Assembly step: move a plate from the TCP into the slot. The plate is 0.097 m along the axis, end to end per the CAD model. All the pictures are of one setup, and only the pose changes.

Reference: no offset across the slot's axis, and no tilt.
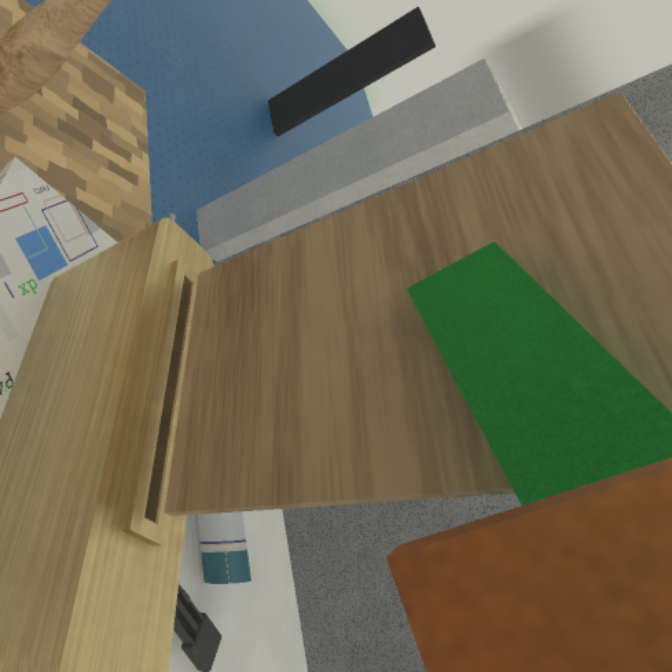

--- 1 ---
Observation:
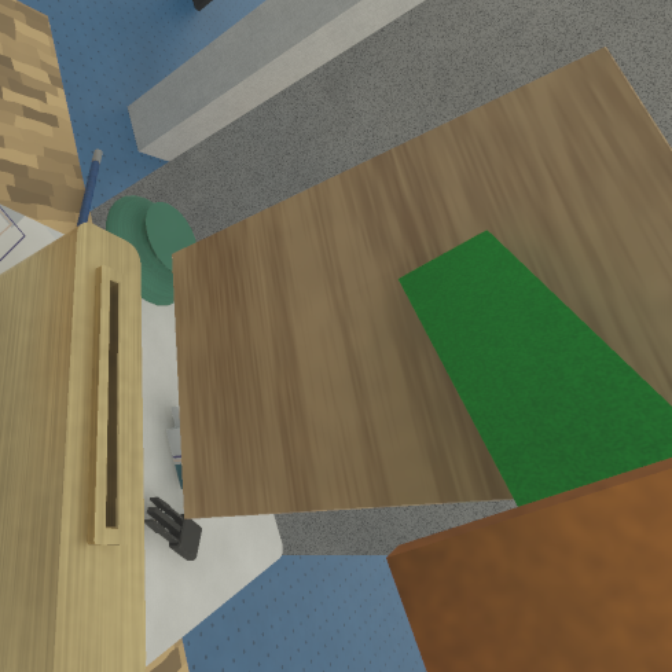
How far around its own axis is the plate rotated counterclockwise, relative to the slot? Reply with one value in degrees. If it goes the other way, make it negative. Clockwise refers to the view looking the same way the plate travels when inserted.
0

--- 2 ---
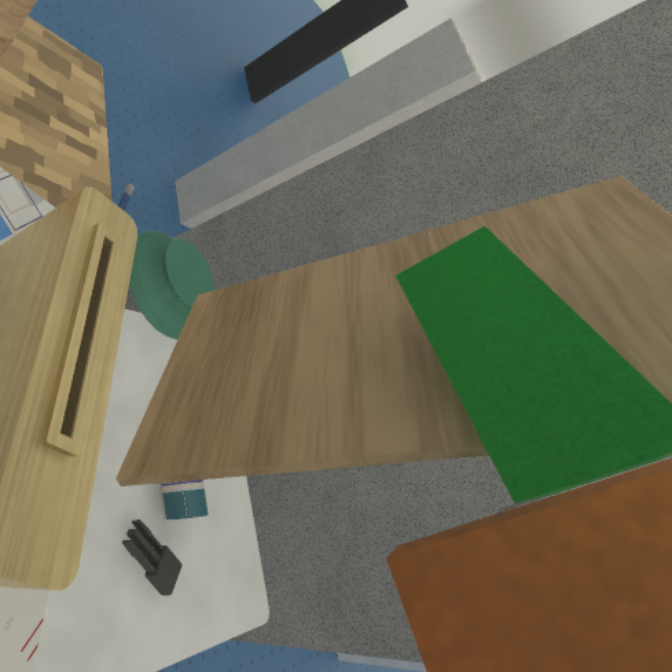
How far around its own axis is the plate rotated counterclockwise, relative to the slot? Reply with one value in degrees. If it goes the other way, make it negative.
-25

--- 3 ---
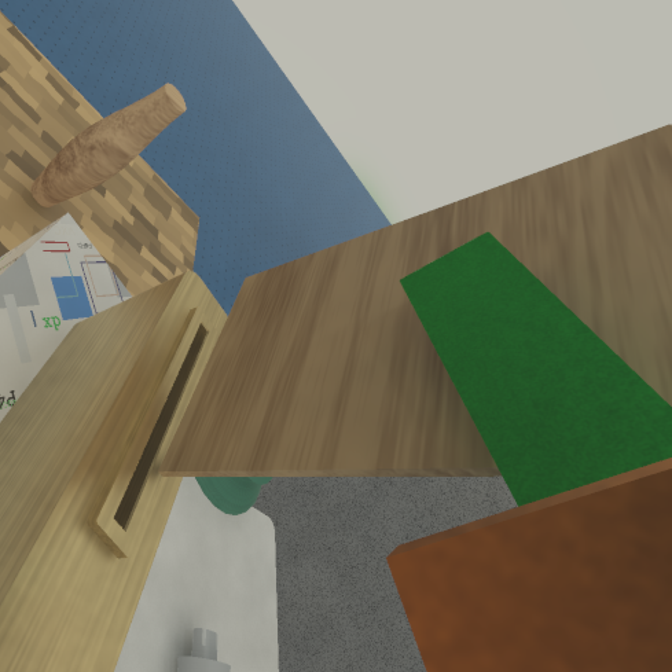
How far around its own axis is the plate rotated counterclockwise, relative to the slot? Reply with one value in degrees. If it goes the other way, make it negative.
6
